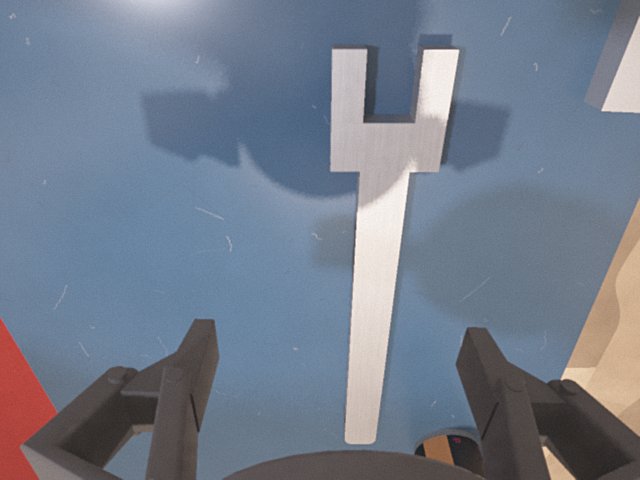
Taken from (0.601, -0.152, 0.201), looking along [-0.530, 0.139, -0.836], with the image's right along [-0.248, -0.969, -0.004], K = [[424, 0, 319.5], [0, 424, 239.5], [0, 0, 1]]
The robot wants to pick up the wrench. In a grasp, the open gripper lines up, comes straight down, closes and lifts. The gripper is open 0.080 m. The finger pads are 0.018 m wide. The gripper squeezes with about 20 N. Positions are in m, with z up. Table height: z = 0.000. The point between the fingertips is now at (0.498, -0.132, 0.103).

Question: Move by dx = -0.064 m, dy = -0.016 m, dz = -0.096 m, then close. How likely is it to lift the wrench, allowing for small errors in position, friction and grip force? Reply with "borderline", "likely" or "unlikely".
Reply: likely

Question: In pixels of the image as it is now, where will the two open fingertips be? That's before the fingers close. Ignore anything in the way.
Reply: (316, 288) and (451, 293)

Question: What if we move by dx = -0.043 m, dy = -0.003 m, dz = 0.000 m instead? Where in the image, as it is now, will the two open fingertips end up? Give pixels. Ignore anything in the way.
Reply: (267, 416) and (476, 422)

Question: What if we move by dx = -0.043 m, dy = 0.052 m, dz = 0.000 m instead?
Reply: (136, 436) and (337, 441)
